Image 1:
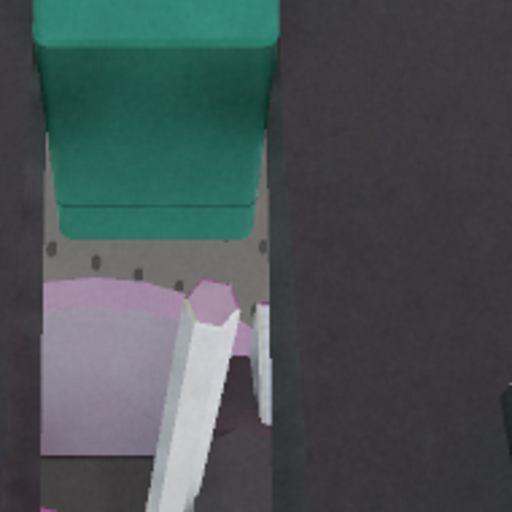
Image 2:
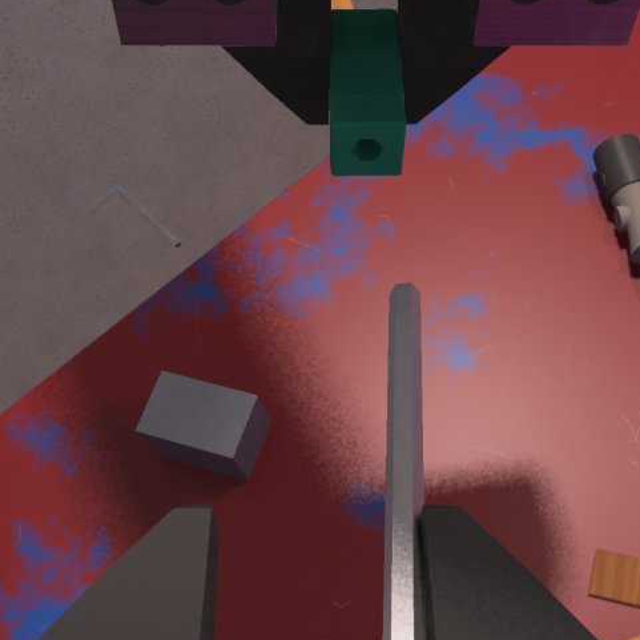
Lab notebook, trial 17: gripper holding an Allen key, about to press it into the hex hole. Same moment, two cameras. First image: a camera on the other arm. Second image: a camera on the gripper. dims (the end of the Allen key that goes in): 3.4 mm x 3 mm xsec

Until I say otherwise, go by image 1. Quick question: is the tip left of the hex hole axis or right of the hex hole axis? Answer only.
right

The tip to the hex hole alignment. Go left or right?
left

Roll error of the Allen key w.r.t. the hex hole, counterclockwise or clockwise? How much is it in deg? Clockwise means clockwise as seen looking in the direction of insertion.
10° counterclockwise

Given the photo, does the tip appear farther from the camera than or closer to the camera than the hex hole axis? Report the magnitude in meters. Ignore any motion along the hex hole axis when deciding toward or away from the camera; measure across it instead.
0.001 m closer

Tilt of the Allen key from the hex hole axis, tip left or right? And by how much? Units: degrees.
3° right

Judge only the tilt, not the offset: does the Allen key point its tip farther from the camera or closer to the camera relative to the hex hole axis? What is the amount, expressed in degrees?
9° farther

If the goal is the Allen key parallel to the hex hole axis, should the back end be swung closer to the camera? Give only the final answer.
no

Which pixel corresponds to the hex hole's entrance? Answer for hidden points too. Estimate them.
(156, 152)

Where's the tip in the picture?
(212, 303)

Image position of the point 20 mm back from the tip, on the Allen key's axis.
(186, 432)

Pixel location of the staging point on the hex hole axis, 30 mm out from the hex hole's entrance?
(156, 318)

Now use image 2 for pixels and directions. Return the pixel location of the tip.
(404, 292)

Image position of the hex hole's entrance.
(367, 151)

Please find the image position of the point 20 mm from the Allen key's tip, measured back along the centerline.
(404, 429)

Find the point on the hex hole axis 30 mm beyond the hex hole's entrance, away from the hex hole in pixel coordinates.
(376, 341)

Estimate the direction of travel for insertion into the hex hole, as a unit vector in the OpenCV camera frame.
[0.00, -0.83, 0.56]

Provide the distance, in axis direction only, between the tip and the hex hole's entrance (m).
0.024

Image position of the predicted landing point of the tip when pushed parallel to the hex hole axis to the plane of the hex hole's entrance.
(394, 147)

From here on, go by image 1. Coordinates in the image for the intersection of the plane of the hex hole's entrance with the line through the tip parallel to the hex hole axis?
(224, 168)

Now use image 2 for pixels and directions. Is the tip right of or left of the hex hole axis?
right
